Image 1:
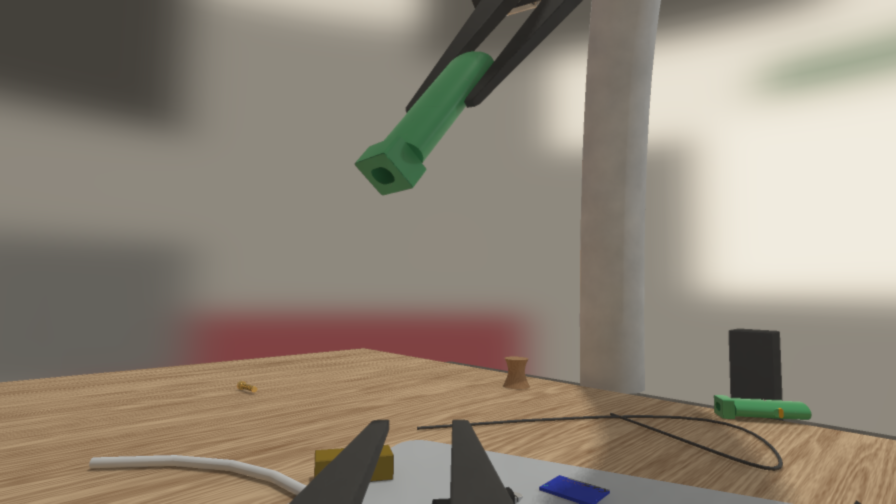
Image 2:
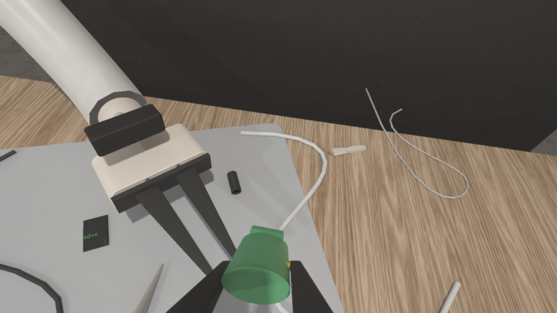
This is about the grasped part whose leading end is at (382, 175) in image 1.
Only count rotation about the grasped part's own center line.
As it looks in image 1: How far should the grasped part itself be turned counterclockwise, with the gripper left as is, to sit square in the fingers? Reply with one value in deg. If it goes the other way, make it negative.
-11
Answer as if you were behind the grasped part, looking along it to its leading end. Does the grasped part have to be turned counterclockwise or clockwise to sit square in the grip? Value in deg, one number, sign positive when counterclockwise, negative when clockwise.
+11
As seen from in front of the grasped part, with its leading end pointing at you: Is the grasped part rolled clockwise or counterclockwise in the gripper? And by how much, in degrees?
Counterclockwise, 11°
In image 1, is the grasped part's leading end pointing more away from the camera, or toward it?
Toward
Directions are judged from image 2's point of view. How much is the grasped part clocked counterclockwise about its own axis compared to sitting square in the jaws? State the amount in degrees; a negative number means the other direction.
-11
